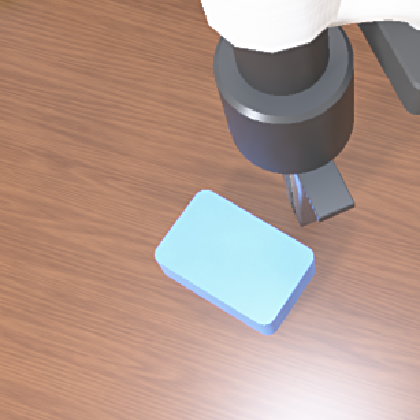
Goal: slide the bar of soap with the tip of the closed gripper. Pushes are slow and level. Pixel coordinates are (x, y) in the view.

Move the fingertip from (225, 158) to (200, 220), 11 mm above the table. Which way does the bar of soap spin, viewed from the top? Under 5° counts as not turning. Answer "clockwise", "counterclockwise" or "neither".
counterclockwise
